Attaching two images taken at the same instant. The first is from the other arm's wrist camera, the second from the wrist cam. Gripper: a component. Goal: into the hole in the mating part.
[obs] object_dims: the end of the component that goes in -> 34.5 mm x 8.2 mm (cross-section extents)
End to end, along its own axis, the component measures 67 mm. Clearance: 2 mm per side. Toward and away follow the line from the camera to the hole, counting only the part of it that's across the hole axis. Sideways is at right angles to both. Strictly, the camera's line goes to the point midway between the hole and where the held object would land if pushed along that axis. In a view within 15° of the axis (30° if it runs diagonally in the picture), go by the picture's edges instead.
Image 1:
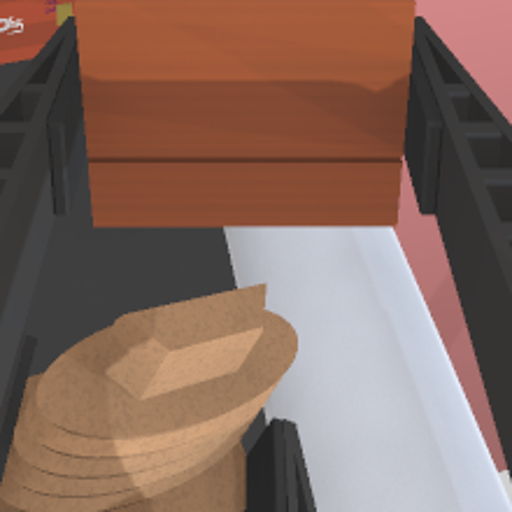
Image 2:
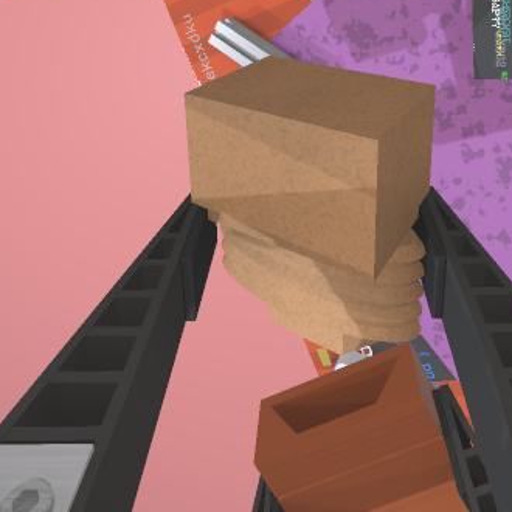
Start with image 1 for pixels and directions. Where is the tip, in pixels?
[209, 317]
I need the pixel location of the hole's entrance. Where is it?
[245, 180]
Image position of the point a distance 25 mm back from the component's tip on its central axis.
[154, 406]
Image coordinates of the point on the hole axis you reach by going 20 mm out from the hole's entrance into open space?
[245, 265]
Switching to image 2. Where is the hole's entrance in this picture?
[335, 399]
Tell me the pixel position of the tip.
[313, 328]
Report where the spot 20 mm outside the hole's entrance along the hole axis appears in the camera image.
[304, 346]
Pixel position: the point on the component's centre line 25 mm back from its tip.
[313, 247]
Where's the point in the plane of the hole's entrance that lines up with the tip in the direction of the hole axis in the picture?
[357, 404]
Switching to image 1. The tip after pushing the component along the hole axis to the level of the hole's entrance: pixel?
[206, 200]
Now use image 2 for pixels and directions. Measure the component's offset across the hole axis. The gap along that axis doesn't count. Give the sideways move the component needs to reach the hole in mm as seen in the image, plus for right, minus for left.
-4.4 mm
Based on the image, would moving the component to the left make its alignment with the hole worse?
No
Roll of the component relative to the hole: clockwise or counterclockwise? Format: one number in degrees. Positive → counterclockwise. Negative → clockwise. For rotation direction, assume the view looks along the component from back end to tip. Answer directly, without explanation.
-31
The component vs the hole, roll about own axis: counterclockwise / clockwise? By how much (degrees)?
31° clockwise
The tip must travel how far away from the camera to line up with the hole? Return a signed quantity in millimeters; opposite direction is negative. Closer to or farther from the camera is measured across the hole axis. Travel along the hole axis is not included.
6.5
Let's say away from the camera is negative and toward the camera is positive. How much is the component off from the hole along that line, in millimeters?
+6.5 mm
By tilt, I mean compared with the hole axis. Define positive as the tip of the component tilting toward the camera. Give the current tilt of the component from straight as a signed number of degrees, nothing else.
-12
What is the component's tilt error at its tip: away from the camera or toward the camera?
The tip is off by 12° away from the camera.
